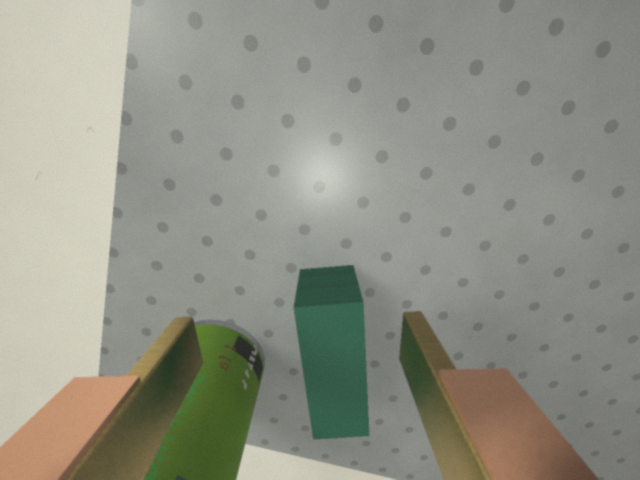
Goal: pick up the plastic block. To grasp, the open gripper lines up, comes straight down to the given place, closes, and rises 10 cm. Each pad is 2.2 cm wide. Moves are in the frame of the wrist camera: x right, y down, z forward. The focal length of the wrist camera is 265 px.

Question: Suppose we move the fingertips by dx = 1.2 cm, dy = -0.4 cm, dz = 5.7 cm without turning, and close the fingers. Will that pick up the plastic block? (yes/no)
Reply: yes

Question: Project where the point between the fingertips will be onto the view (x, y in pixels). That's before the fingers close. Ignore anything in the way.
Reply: [327, 295]
